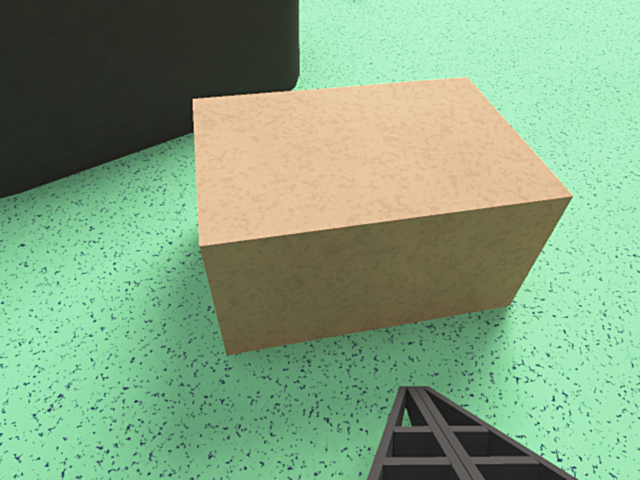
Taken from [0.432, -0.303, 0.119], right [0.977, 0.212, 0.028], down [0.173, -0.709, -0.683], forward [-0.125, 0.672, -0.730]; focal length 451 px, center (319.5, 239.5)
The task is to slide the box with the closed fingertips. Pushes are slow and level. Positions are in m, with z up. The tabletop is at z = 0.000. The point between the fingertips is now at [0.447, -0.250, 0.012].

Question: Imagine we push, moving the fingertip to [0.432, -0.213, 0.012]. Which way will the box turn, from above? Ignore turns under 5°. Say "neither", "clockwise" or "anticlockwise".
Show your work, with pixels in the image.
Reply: The push goes from [413, 395] to [370, 271].
In the image, it goes mostly up.
The center of mass is at [355, 205]. Projected to the push's height, it's at [352, 231].
The push's line passes through the center of mass.
Pushing up, through the center of mass, slides it with almost no turn.
Answer: neither
